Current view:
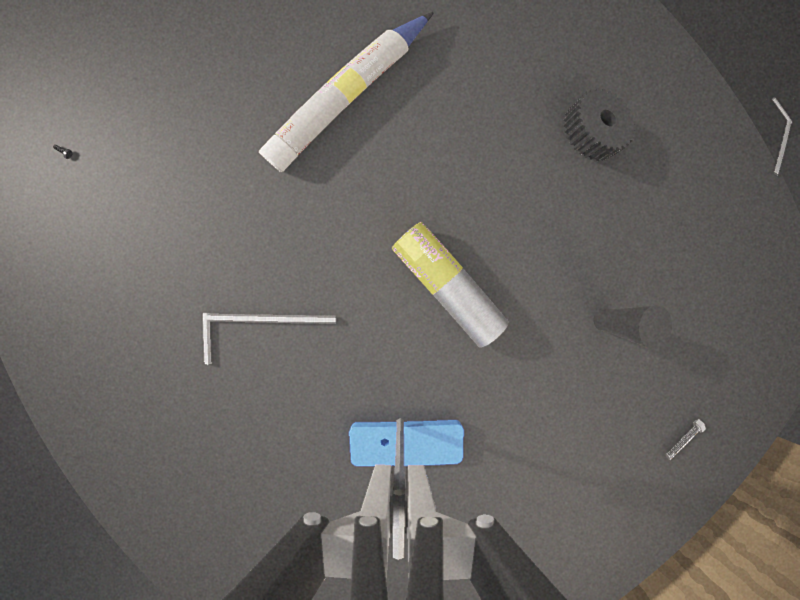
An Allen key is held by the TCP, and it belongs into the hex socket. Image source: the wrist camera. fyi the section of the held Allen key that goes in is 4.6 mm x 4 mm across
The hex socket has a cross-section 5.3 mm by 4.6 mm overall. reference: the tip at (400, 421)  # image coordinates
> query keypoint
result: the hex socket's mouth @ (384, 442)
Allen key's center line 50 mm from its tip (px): (399, 462)
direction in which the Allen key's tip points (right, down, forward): [0.01, -0.04, 1.00]
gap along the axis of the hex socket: 1.8 mm
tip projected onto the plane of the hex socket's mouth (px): (400, 420)
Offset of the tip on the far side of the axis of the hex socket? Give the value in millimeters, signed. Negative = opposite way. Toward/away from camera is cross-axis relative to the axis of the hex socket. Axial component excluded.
-13.3
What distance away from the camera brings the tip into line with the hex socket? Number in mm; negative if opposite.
+13.3
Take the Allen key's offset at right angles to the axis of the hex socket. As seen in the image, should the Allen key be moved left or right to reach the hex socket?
Left
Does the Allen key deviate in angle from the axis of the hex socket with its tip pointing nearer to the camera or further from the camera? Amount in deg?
nearer, 1 degree
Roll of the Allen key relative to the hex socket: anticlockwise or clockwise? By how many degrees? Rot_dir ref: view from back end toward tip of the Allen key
Hard to tell from this view: somewhere between 18 degrees clockwise and 13 degrees anticlockwise. I'd look again from closer, or from another side.
